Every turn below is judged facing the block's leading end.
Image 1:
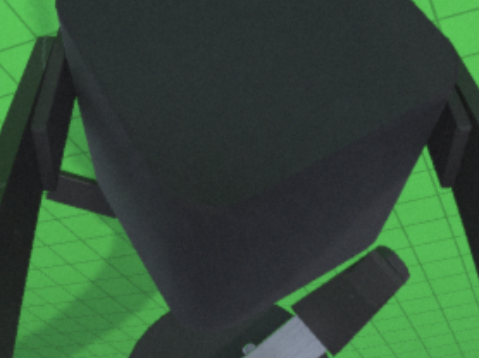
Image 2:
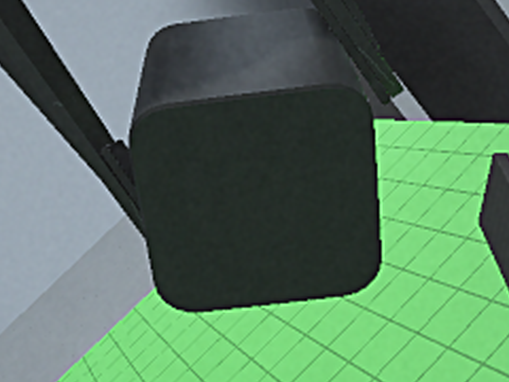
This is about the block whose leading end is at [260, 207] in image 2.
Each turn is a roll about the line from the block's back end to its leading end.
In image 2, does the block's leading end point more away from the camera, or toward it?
toward
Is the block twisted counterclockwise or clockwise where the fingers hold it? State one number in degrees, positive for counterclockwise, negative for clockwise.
-30
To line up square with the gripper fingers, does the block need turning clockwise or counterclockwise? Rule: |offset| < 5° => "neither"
counterclockwise
